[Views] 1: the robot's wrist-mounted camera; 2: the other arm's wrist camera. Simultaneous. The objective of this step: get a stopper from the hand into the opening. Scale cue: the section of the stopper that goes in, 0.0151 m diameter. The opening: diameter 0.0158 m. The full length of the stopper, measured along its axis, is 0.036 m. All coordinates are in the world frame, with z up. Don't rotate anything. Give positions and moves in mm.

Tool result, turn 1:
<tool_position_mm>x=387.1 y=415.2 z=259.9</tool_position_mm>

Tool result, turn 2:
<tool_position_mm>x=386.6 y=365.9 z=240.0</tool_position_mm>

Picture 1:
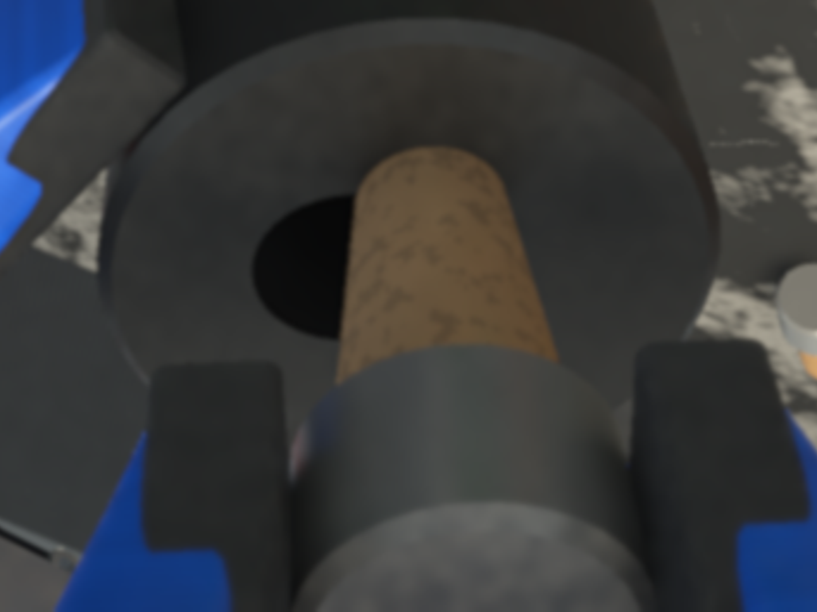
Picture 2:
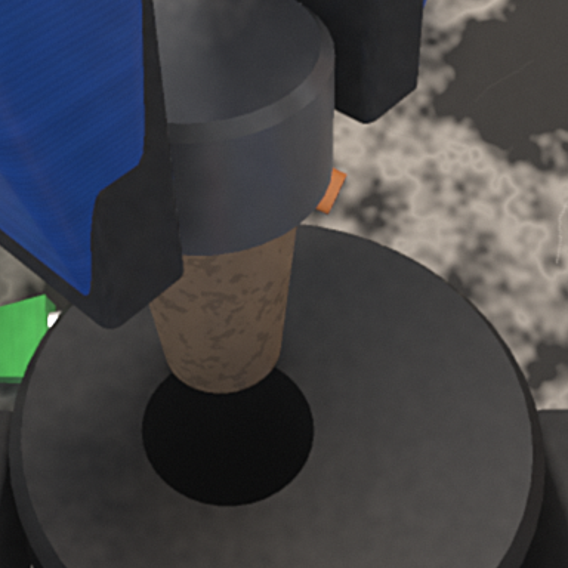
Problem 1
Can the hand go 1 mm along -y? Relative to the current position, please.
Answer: x=0.0 y=-1.0 z=0.0

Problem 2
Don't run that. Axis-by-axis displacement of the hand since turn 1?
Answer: x=-0.5 y=-49.3 z=-19.9

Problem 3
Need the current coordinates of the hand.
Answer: x=386.6 y=365.9 z=240.0
